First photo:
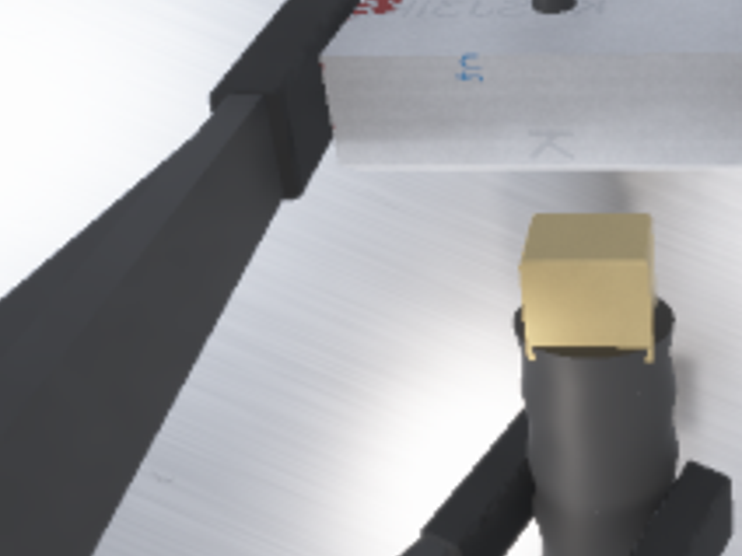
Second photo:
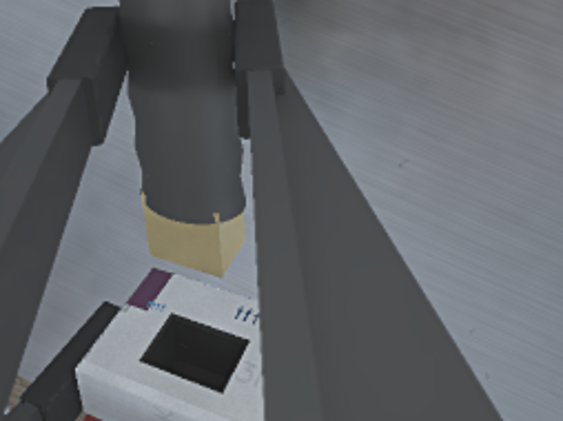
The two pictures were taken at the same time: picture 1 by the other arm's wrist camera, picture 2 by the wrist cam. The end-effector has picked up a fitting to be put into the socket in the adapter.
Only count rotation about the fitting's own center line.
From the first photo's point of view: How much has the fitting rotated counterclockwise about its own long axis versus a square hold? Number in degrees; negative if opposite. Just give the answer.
25.4
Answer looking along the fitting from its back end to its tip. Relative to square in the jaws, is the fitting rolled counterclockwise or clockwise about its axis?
clockwise
